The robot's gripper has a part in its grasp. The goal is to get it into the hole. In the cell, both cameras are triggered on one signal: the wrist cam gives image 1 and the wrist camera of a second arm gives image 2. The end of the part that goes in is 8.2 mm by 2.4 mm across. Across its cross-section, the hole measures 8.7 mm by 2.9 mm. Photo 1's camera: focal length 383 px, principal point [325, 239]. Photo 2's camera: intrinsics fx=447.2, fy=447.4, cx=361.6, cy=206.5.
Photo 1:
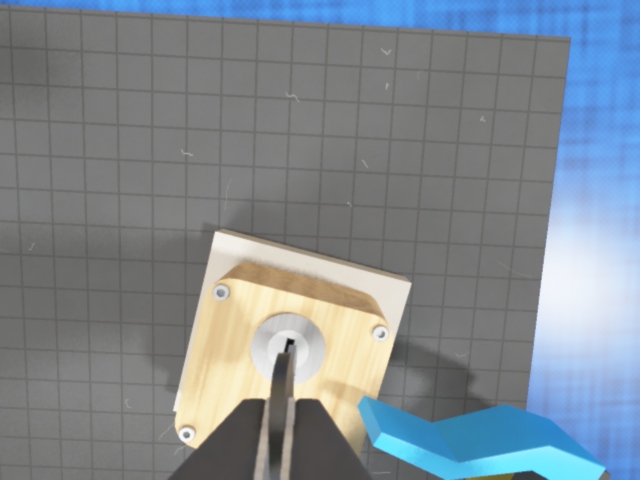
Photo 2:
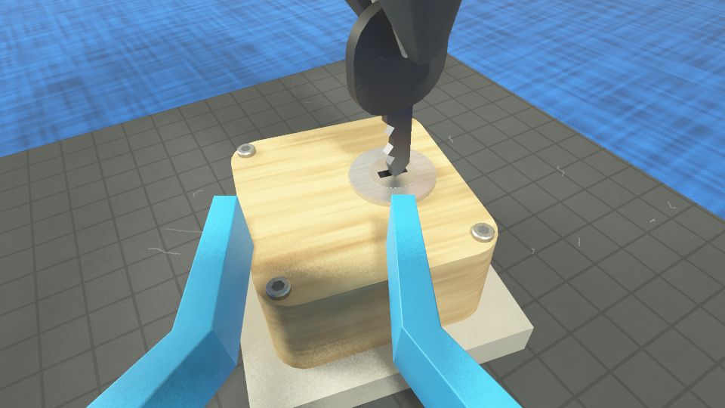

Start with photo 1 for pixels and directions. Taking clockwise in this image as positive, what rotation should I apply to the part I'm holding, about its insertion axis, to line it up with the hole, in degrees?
+15.0°
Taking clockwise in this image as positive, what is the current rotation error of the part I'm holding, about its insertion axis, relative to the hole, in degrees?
-15.0°
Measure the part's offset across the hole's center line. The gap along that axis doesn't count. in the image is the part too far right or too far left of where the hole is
too far right
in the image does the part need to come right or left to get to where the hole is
left
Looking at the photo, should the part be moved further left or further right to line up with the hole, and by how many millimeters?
Further left, 2.1 mm
